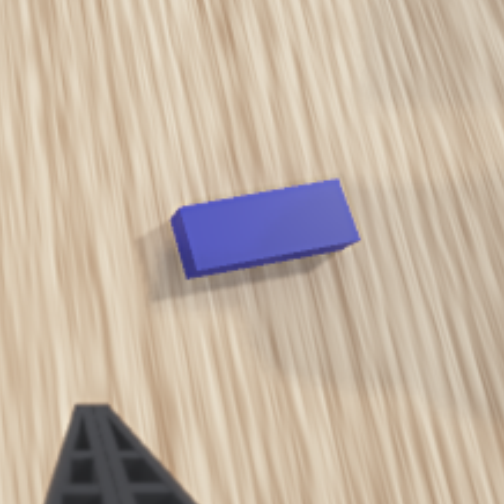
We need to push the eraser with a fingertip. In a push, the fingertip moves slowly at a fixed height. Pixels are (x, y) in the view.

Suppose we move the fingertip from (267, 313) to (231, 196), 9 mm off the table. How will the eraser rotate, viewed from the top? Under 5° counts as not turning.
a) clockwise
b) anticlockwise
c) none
a

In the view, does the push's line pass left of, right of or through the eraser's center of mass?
Left of it

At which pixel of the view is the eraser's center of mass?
(261, 229)
